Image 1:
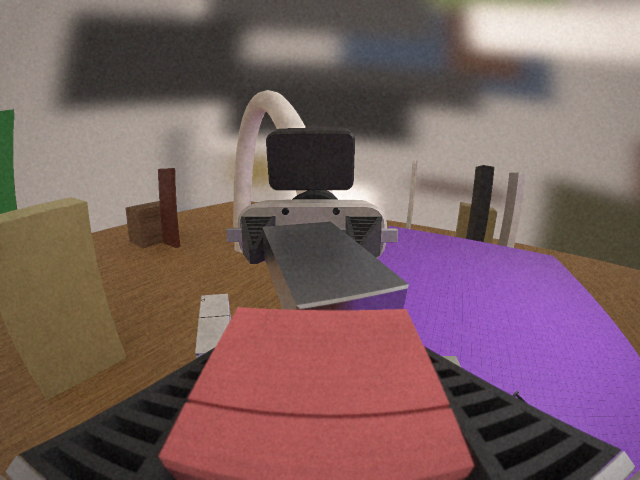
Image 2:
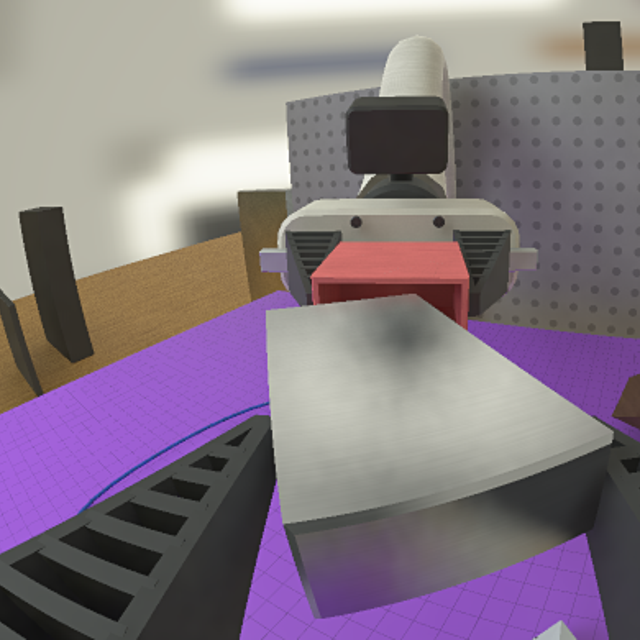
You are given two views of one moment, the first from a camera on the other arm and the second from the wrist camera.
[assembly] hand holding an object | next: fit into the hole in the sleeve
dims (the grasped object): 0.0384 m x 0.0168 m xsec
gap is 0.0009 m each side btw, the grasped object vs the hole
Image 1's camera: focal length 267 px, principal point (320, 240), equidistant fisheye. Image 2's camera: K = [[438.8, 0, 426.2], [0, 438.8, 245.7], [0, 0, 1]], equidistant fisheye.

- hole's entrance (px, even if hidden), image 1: (321, 343)
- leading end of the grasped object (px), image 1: (356, 318)
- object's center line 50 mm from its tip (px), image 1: (310, 255)
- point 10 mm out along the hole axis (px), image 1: (322, 323)
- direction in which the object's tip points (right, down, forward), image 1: [0.32, 0.34, -0.88]
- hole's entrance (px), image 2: (389, 315)
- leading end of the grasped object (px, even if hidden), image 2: (344, 332)
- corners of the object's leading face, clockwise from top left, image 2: (269, 312), (410, 296), (412, 349), (277, 368)
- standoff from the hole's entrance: 13 mm
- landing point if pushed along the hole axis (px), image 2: (351, 314)
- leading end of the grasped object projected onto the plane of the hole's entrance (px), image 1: (360, 343)

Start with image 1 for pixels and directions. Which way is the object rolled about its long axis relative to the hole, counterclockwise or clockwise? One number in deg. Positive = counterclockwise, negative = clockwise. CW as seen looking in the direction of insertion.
1

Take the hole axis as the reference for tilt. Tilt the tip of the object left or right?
Left

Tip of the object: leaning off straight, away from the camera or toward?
Away

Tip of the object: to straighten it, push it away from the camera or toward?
Toward

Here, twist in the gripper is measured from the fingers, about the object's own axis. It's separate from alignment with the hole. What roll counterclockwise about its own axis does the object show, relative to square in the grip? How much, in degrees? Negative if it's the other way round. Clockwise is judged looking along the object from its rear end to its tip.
2

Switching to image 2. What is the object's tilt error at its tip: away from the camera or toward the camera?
The tip is off by 11° away from the camera.

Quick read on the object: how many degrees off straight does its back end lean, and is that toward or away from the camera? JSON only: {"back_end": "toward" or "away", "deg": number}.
{"back_end": "toward", "deg": 11}

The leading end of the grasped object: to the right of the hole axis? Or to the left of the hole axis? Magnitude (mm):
left, 10 mm

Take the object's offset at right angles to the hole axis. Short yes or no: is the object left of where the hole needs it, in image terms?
Yes
